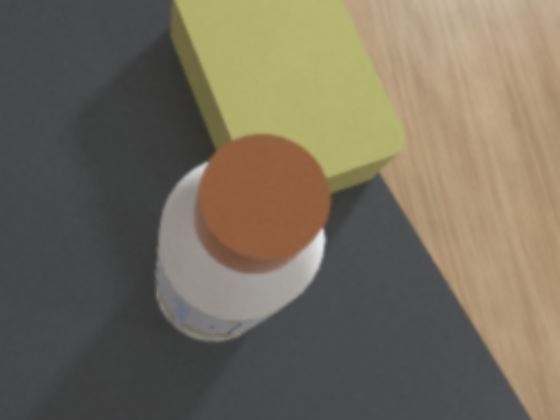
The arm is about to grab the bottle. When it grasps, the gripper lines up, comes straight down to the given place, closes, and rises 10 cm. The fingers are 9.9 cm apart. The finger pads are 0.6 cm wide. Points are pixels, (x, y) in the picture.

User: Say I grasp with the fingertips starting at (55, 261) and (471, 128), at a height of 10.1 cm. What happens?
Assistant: It's held firmly, and lifts cleanly.
